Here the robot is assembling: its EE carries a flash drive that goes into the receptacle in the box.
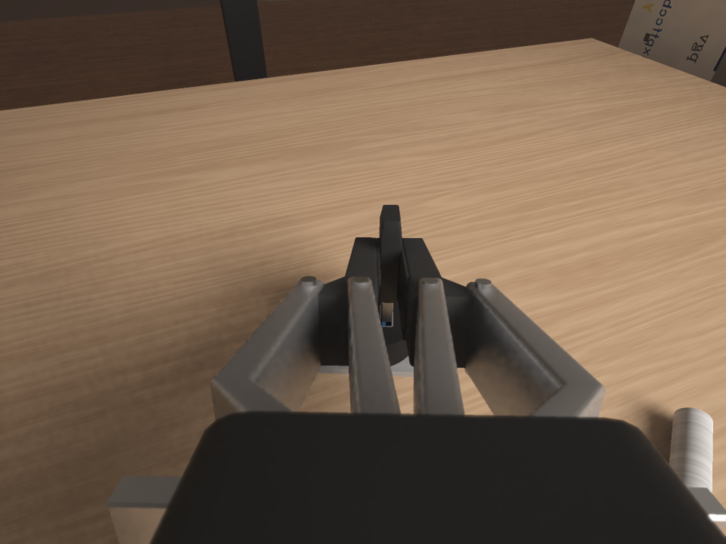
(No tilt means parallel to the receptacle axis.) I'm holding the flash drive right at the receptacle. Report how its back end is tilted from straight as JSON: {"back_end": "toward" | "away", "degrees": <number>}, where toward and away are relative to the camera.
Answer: {"back_end": "toward", "degrees": 2}
